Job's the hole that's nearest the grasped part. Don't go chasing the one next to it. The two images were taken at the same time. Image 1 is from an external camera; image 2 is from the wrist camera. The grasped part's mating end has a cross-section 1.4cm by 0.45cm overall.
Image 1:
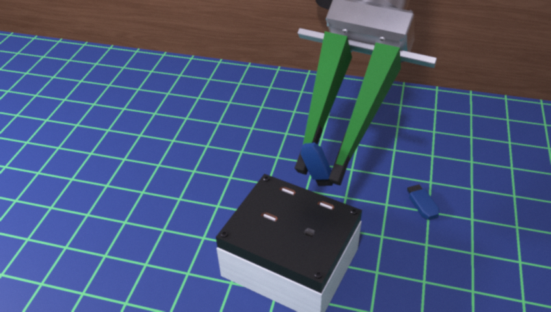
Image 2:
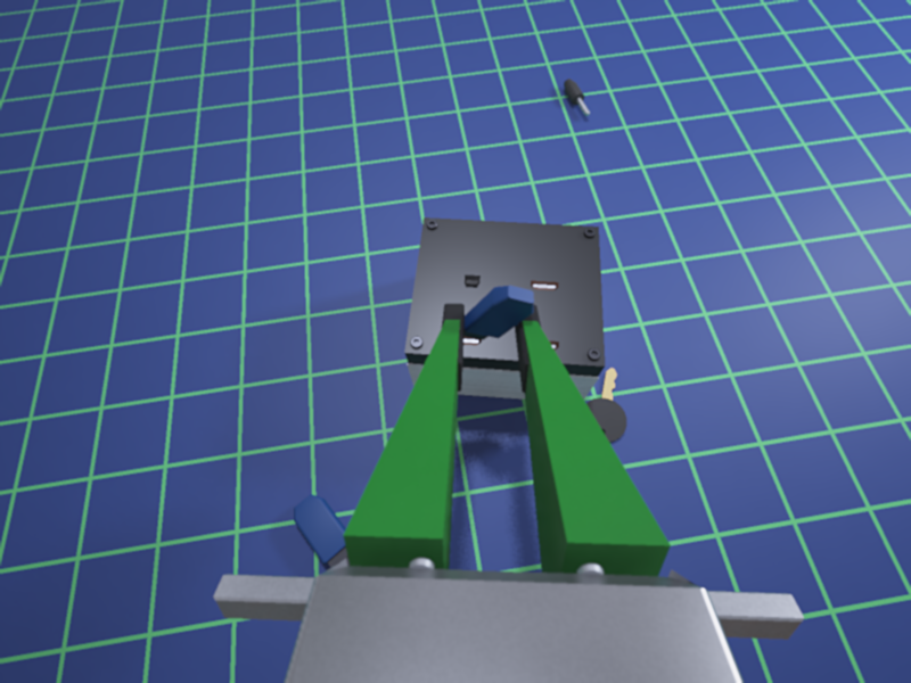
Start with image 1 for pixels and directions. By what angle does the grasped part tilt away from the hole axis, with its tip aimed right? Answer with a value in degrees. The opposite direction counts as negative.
23
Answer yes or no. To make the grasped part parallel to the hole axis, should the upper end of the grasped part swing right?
yes
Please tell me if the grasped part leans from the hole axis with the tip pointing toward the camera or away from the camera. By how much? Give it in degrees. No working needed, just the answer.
toward, 10°
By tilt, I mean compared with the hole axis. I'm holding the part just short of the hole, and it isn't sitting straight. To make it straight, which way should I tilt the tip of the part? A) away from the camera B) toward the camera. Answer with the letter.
A
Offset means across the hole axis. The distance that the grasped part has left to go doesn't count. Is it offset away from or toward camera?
Away
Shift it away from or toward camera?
Toward
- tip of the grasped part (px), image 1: (326, 184)
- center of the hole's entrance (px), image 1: (326, 204)
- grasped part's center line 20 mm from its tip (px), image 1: (318, 166)
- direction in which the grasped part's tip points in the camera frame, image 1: [0.39, 0.79, 0.47]
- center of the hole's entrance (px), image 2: (467, 340)
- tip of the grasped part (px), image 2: (473, 333)
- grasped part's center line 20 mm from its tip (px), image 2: (493, 317)
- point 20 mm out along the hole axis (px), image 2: (466, 321)
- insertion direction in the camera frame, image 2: [0.03, 0.42, 0.91]
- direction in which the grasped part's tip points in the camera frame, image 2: [-0.40, 0.34, 0.85]
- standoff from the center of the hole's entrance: 19 mm
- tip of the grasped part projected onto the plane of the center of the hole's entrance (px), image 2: (473, 350)
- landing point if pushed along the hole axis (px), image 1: (325, 199)
